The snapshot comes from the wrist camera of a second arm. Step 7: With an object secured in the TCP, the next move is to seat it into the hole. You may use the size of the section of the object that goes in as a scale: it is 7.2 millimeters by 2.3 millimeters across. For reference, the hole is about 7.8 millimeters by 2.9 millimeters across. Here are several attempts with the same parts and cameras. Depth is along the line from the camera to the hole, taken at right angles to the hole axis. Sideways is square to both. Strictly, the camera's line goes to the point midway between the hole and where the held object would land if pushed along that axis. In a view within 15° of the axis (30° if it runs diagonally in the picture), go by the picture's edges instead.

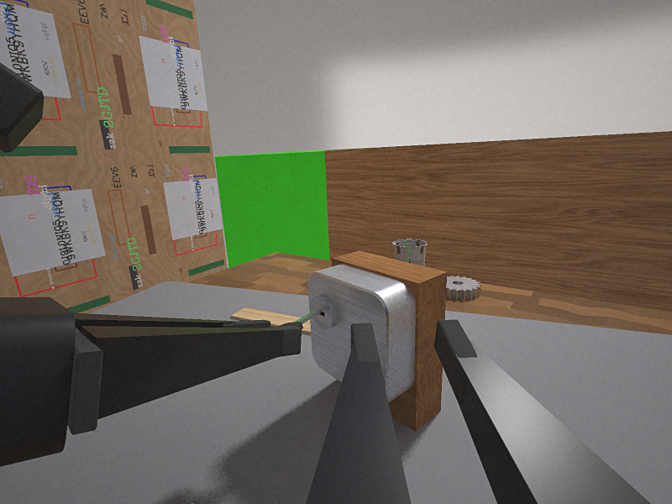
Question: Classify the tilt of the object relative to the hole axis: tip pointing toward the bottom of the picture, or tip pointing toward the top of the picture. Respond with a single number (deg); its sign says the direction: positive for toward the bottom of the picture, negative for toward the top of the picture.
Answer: -8
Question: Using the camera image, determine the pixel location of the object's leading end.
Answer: (319, 309)
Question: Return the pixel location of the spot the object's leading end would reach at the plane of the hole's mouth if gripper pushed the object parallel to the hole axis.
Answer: (320, 309)

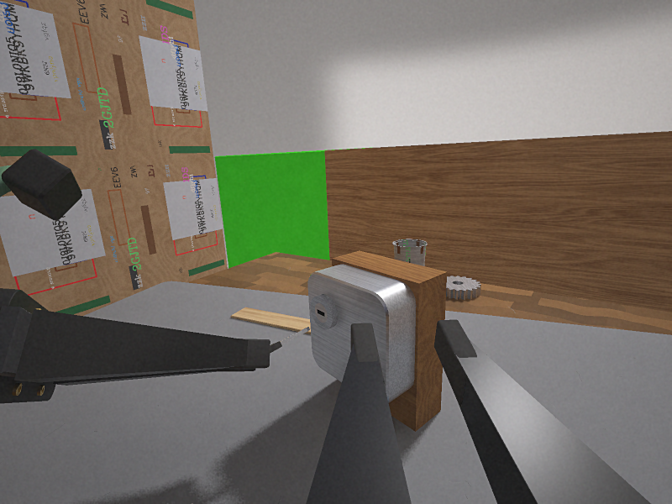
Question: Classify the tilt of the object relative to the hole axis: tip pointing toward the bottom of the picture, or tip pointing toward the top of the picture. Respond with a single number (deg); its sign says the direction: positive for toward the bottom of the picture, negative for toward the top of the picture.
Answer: -5
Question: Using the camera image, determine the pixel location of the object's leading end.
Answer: (308, 328)
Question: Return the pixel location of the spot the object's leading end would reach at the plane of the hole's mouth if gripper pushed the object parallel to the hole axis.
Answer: (324, 322)

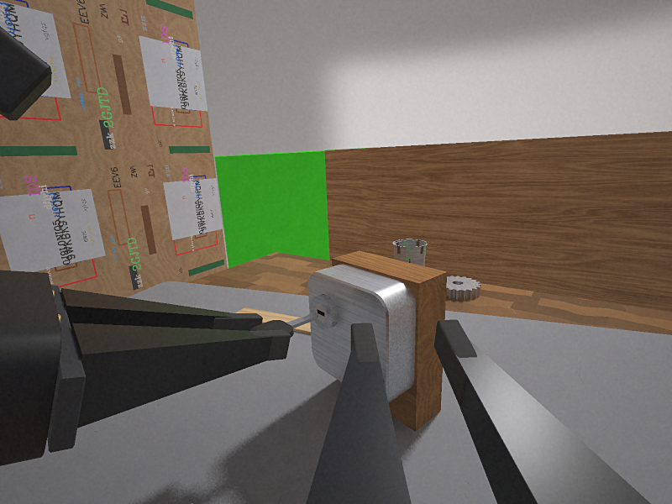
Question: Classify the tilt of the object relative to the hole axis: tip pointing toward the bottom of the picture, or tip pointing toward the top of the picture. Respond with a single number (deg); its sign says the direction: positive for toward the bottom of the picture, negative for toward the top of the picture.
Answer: 0
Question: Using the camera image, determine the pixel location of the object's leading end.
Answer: (317, 314)
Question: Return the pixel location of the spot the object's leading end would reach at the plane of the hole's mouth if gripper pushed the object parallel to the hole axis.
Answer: (321, 312)

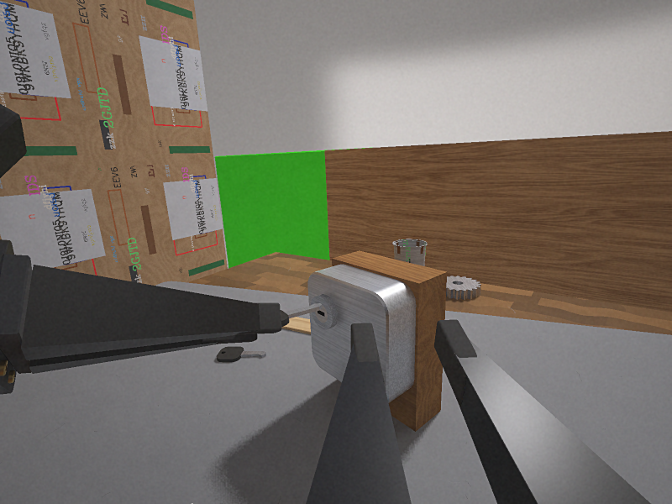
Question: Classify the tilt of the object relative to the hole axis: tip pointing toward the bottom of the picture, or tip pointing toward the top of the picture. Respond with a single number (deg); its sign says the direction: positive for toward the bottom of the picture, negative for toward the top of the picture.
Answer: +5
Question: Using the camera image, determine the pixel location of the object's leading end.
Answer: (321, 305)
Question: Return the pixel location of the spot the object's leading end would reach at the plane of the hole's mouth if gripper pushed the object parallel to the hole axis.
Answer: (335, 300)

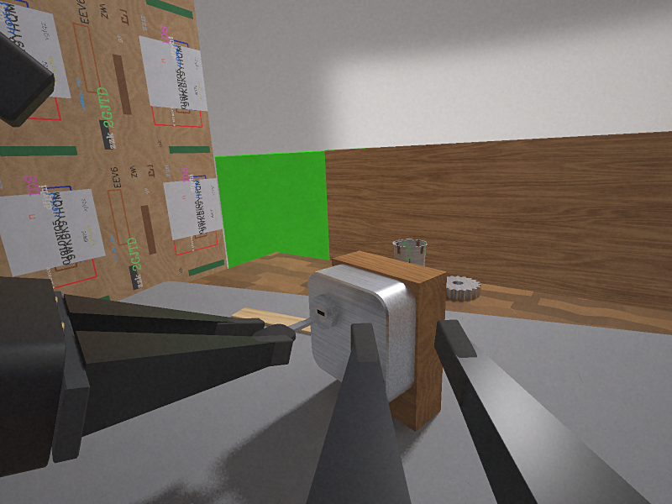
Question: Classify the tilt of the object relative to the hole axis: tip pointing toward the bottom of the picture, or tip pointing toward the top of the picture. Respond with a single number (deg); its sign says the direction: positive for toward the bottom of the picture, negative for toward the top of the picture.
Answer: -3
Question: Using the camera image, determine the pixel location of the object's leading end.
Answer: (318, 316)
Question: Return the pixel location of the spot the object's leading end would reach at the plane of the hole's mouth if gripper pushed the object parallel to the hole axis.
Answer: (322, 315)
